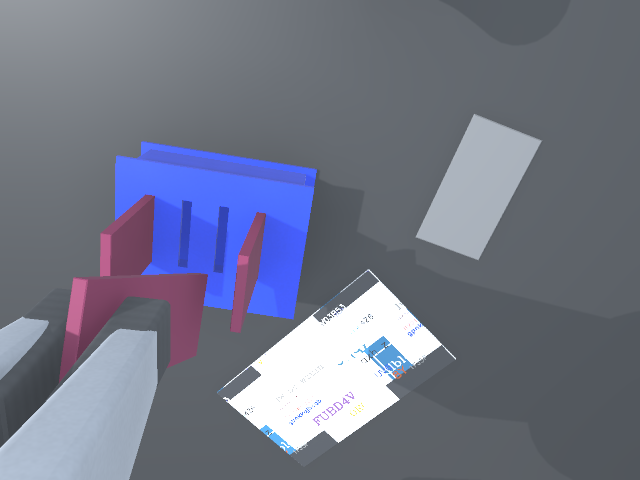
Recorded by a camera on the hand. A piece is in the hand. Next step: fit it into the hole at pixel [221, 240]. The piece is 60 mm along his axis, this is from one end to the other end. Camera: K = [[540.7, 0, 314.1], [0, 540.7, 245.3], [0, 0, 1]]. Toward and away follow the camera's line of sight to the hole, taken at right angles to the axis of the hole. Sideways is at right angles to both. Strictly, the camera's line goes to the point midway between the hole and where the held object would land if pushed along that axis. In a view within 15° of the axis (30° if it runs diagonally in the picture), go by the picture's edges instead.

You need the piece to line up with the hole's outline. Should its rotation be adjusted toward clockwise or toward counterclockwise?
It should be adjusted toward clockwise.
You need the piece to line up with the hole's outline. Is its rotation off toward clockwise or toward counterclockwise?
It's off toward counterclockwise.
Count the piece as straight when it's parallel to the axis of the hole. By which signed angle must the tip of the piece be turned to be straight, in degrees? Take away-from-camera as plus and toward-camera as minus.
-18°
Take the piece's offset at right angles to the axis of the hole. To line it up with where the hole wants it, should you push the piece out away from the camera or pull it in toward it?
Pull in
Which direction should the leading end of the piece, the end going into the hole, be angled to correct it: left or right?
left
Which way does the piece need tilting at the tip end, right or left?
Left
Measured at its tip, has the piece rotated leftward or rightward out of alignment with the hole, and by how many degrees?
Rightward, 18°
